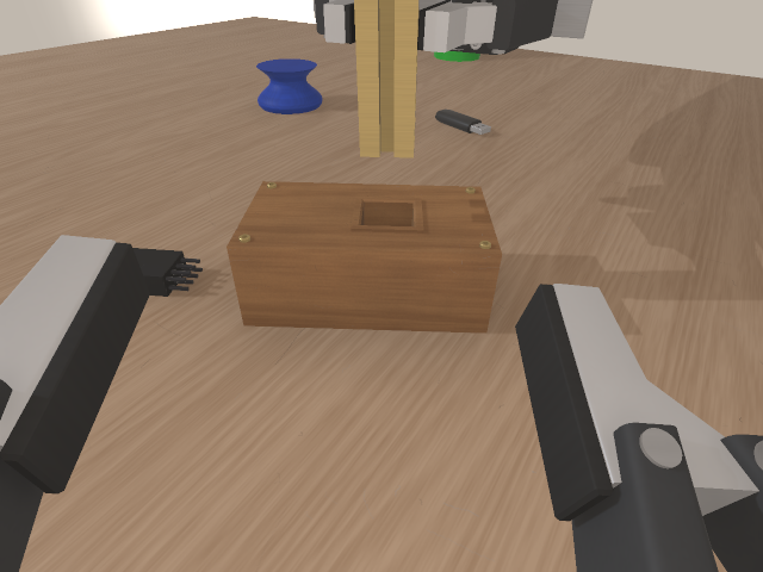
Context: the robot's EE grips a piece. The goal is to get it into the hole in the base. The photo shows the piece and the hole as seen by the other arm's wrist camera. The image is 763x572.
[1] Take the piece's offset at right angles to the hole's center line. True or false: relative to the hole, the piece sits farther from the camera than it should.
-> True
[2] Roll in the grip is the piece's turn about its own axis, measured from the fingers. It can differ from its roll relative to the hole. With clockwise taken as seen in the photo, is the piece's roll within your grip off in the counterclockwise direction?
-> Yes
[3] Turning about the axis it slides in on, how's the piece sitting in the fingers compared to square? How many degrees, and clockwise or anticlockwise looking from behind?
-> 18 degrees anticlockwise
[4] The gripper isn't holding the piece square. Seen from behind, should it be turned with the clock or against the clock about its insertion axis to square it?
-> It should be turned with the clock.
